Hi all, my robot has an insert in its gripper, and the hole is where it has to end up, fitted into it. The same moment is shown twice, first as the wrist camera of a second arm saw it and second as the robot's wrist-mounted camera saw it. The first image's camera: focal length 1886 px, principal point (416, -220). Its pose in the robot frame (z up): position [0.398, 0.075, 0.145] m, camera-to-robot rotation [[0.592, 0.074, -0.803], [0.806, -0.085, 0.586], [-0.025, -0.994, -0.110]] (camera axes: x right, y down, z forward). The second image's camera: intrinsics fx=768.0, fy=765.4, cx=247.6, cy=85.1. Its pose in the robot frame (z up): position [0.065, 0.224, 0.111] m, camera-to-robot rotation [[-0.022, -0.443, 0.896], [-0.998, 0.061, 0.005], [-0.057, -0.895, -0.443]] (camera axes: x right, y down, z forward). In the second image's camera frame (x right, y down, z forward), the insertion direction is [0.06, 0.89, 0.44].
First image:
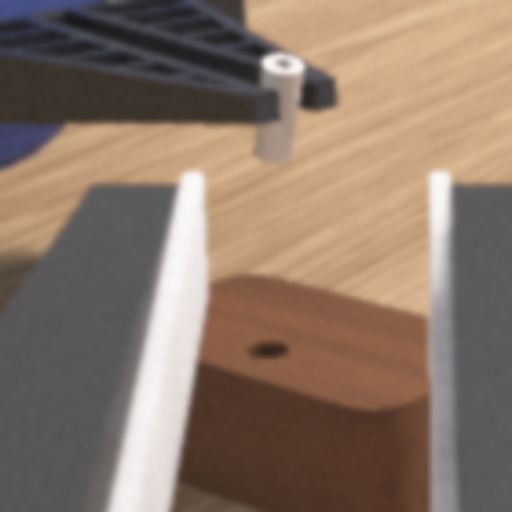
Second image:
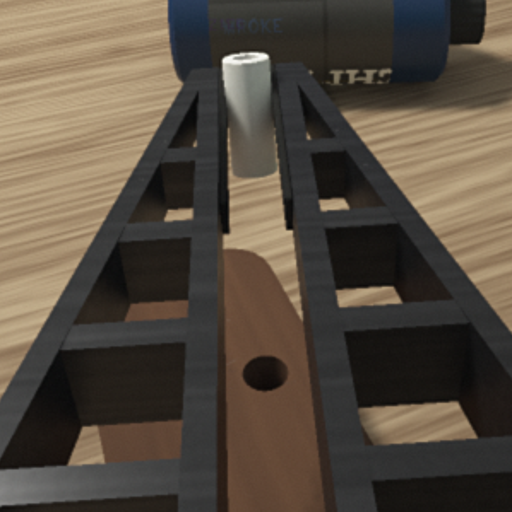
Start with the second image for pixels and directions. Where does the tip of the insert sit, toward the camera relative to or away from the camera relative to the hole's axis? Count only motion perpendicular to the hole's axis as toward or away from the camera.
away

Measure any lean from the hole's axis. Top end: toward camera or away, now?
away

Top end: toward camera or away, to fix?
toward

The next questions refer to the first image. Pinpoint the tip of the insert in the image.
(272, 154)

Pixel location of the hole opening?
(267, 350)

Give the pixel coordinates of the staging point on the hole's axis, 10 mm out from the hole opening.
(265, 290)

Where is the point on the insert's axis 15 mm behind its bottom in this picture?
(282, 67)

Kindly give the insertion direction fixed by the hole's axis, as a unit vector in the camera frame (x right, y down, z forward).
[0.02, 0.99, 0.11]

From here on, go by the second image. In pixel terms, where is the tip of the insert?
(254, 170)

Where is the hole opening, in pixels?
(265, 372)

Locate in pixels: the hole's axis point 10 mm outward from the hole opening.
(262, 322)

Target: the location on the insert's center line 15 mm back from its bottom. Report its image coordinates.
(245, 61)

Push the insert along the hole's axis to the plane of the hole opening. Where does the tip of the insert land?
(266, 353)

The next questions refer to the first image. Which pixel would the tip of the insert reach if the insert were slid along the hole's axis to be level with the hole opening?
(279, 358)
